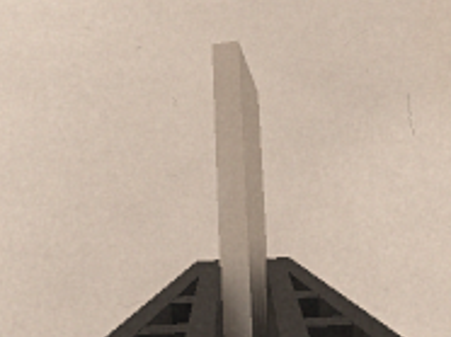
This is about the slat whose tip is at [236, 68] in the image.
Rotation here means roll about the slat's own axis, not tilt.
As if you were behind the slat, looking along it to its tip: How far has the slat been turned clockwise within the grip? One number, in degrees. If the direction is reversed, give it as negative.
-12
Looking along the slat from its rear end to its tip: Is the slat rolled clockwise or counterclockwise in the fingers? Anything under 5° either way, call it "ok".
counterclockwise
